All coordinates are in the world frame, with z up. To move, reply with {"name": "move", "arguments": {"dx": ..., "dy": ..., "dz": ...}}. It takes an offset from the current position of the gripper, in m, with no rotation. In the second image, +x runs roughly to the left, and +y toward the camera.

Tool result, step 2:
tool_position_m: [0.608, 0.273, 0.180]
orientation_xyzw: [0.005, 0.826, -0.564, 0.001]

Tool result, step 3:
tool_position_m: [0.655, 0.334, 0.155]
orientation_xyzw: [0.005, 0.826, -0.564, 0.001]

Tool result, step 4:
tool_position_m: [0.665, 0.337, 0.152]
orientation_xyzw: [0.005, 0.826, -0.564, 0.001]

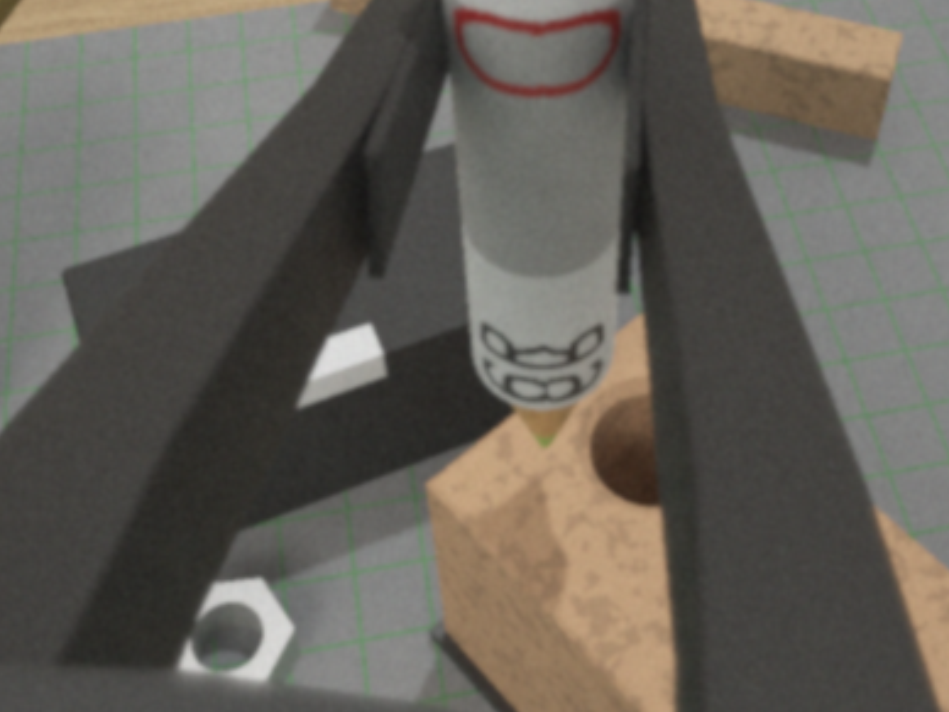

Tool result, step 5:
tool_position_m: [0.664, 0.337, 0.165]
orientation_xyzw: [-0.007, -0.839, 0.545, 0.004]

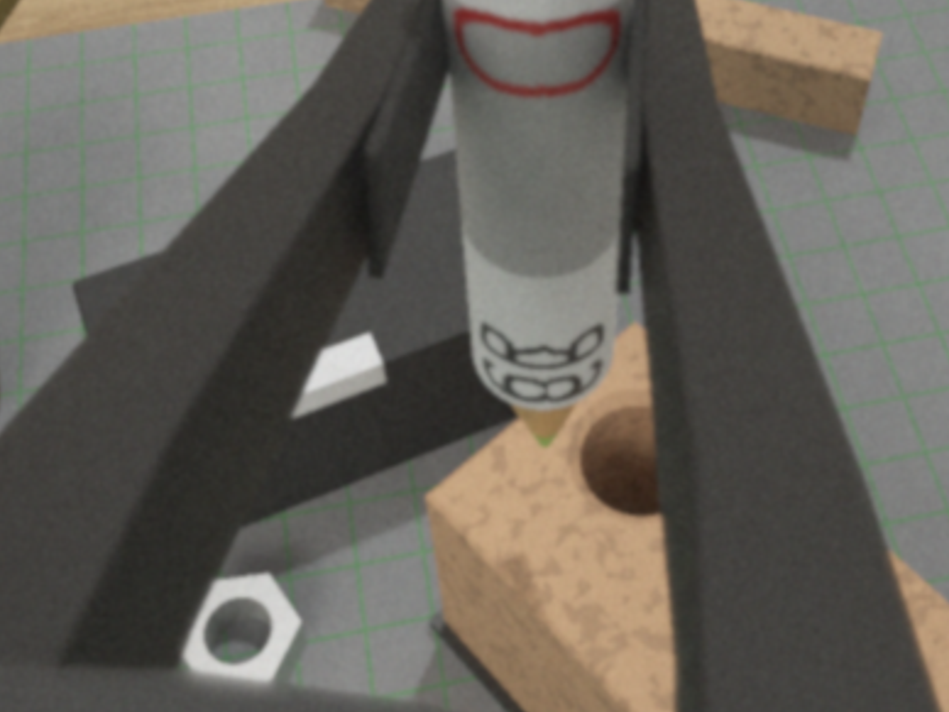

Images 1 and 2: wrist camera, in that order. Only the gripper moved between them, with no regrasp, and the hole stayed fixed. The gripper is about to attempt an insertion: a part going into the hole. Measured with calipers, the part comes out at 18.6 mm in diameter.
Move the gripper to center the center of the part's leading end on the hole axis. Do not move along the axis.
{"name": "move", "arguments": {"dx": -0.014, "dy": -0.009, "dz": 0.000}}

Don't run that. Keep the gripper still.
{"name": "move", "arguments": {"dx": 0.000, "dy": 0.000, "dz": 0.000}}
